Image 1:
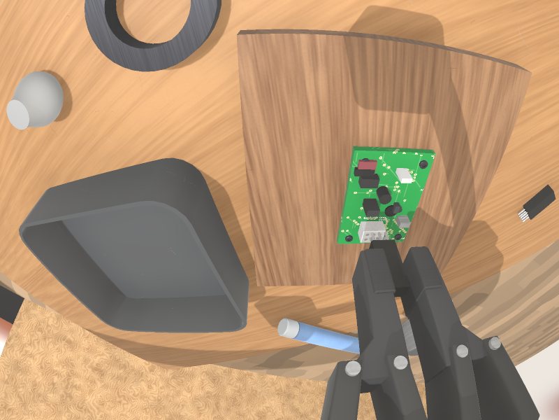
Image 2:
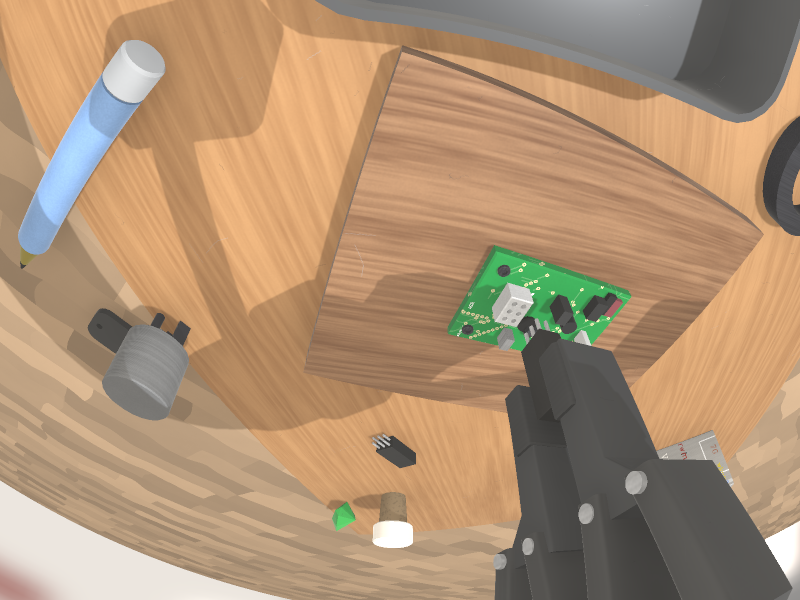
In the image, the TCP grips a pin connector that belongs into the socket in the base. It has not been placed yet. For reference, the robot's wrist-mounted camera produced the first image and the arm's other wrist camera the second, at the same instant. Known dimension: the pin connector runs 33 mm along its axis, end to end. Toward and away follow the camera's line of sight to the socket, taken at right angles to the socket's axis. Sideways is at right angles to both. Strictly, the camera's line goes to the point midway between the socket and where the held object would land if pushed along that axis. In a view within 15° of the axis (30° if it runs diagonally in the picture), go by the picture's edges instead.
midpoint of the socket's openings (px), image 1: (373, 237)
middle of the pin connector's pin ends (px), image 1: (378, 235)
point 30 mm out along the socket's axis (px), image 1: (387, 286)
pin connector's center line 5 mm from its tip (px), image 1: (380, 243)
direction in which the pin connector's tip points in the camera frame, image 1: [0.00, -0.65, 0.76]
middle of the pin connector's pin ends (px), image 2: (535, 328)
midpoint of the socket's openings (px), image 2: (514, 313)
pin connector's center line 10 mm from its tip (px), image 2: (542, 350)
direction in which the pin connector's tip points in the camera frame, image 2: [0.00, -0.65, 0.76]
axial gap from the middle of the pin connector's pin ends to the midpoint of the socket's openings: 5.3 mm
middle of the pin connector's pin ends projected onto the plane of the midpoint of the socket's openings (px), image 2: (532, 317)
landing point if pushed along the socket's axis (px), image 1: (375, 227)
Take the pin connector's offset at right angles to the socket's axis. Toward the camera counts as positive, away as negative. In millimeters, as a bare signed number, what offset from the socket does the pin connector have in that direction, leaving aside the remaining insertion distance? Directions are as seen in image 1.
6.5
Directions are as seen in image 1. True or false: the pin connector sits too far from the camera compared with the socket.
False
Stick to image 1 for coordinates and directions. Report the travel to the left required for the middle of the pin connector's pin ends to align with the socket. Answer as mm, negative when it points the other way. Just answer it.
2.6
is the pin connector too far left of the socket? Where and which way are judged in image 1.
no
